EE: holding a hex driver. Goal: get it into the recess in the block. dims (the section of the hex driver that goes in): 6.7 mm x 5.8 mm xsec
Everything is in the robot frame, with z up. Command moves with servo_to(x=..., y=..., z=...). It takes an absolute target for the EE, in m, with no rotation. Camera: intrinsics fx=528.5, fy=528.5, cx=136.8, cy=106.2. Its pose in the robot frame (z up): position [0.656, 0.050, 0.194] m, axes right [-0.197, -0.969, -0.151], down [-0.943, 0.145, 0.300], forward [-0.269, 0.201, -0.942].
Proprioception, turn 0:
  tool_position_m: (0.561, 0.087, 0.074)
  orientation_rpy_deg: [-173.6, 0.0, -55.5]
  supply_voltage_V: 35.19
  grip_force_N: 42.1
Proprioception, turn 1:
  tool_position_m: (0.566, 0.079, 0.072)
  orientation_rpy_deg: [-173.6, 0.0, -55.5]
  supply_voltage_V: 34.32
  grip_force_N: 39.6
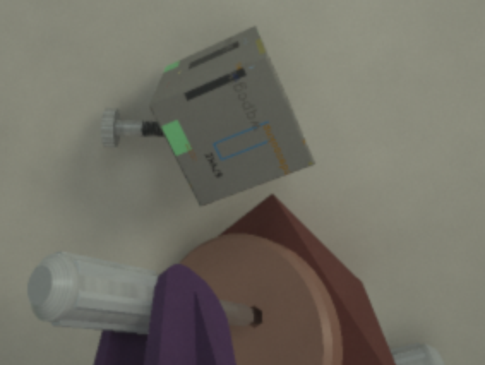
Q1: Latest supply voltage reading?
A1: 34.32 V
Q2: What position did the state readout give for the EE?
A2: (0.566, 0.079, 0.072)
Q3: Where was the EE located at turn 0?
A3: (0.561, 0.087, 0.074)
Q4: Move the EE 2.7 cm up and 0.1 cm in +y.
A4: servo_to(x=0.566, y=0.080, z=0.099)
